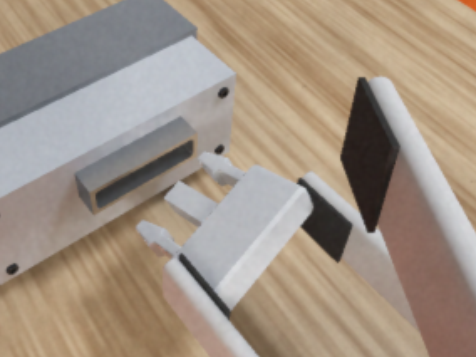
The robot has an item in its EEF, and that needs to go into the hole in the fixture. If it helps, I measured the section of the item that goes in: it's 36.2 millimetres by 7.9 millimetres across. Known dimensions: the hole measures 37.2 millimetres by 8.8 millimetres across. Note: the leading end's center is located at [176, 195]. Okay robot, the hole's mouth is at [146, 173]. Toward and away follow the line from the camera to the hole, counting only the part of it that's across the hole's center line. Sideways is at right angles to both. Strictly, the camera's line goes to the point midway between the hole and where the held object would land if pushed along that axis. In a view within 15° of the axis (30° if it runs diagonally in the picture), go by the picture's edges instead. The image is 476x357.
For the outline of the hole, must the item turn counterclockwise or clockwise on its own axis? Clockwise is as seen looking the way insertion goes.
clockwise
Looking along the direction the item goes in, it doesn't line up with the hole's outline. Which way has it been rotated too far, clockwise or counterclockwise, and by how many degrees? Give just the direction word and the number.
counterclockwise 18
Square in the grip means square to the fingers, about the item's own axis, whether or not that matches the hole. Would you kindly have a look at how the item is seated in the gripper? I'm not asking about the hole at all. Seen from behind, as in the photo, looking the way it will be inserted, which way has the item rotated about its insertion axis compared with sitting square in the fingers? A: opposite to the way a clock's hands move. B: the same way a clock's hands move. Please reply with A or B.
A
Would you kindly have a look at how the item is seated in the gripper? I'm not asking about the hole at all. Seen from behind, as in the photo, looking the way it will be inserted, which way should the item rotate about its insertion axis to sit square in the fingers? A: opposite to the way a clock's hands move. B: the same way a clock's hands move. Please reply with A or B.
B
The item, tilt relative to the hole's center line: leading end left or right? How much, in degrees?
left, 11 degrees
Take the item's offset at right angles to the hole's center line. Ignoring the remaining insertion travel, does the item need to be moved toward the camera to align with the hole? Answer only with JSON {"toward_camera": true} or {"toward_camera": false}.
{"toward_camera": true}
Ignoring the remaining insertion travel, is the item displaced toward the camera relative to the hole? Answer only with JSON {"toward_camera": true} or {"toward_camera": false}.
{"toward_camera": false}
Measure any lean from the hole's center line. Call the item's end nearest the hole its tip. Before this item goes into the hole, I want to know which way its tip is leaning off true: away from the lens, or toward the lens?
Away from the lens
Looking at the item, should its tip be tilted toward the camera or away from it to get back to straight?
toward
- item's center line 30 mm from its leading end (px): [242, 237]
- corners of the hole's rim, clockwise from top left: [94, 193], [193, 138], [193, 155], [97, 210]
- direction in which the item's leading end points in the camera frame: [-0.59, -0.29, 0.75]
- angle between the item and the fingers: 20 degrees
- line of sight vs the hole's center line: 58 degrees
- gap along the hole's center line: 10.7 mm
